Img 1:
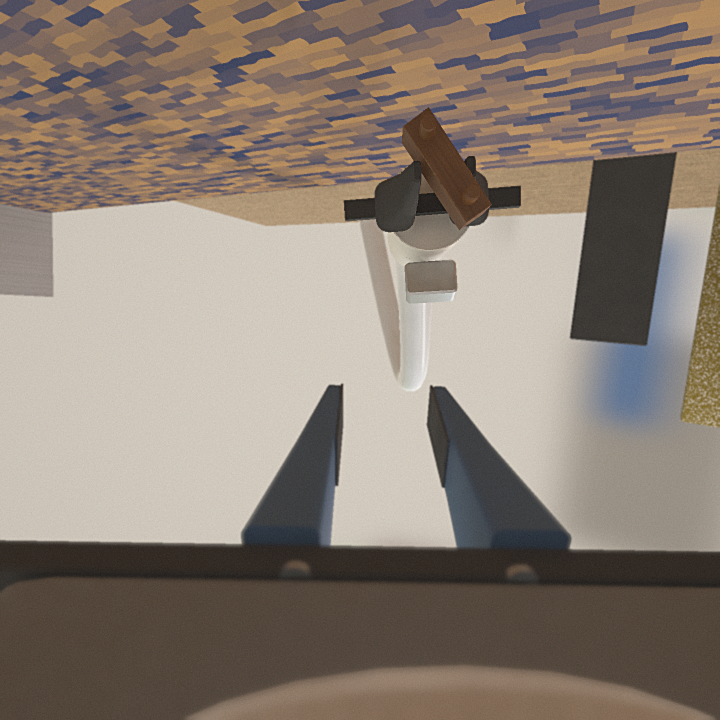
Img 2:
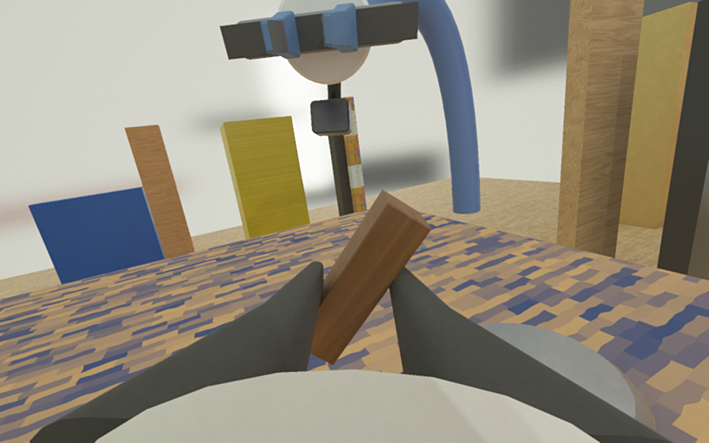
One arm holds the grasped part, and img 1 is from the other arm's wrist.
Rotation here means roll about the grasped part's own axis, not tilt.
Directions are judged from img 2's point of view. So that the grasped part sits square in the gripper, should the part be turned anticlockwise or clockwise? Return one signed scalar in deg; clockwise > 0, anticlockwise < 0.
-31

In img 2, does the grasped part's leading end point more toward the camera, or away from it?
Away
